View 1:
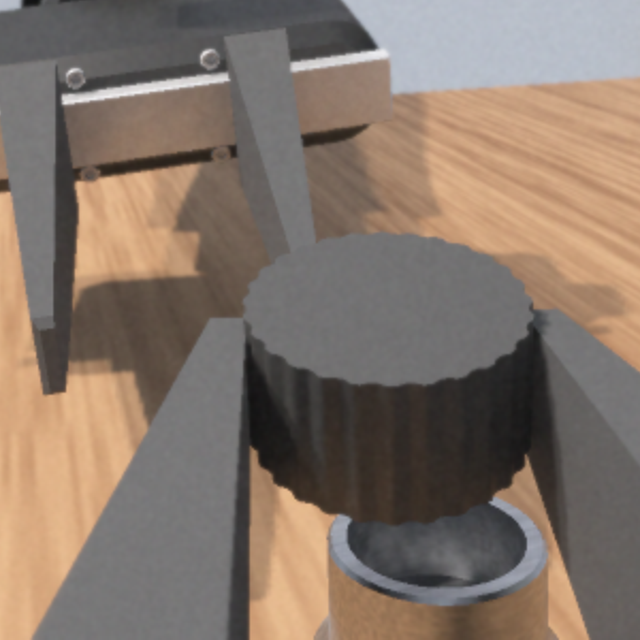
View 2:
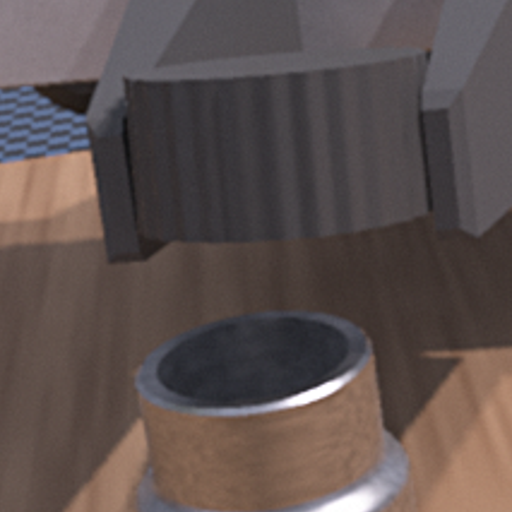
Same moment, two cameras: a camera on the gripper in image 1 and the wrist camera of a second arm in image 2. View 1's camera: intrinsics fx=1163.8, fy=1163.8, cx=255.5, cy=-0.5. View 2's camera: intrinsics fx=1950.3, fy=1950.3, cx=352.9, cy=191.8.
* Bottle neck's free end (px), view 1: [435, 536]
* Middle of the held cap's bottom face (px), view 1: [388, 426]
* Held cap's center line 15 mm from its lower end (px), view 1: [386, 300]
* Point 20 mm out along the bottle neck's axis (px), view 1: [431, 358]
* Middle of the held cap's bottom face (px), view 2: [288, 216]
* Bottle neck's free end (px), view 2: [253, 357]
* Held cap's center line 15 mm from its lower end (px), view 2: [274, 63]
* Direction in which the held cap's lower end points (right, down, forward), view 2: [0.08, 0.99, 0.14]
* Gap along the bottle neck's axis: 14 mm
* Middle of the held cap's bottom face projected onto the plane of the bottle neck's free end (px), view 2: [307, 343]
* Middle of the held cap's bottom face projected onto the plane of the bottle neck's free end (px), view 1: [391, 550]
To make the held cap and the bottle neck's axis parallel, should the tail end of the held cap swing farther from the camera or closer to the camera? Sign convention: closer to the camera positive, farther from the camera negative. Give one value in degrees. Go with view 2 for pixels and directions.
11
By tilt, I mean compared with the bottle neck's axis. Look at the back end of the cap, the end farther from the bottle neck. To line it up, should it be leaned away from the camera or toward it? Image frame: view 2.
Toward it
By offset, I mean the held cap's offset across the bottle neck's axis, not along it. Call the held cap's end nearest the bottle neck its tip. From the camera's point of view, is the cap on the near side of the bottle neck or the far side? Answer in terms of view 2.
The far side.
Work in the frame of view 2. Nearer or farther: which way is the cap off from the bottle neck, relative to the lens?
Farther
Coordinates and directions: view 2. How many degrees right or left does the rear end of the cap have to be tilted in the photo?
3° left.
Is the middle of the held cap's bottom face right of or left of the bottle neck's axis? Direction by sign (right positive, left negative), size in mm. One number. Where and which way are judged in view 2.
6
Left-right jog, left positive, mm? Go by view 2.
6 mm
